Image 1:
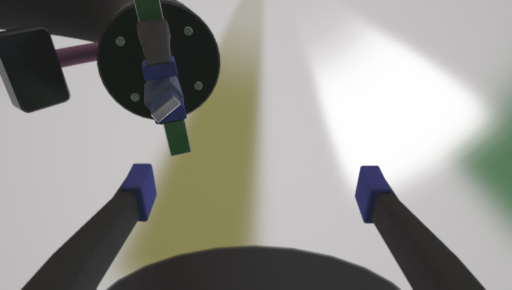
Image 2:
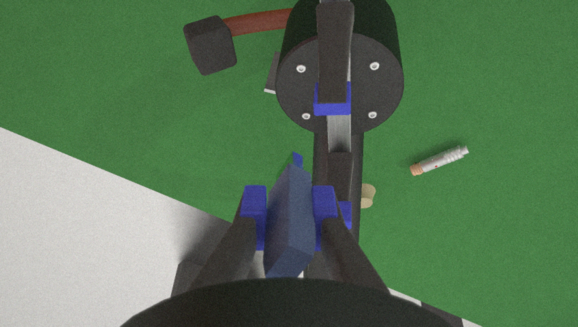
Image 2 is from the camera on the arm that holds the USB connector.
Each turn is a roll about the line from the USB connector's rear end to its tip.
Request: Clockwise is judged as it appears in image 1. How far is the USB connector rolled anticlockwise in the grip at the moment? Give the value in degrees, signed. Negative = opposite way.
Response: 30
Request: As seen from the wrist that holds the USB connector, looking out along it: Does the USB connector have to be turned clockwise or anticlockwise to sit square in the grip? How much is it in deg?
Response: Anticlockwise, 30°
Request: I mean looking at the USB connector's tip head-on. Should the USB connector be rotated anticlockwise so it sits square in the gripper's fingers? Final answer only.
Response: No
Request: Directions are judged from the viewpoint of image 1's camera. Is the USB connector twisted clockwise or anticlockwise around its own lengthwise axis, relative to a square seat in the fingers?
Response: Anticlockwise
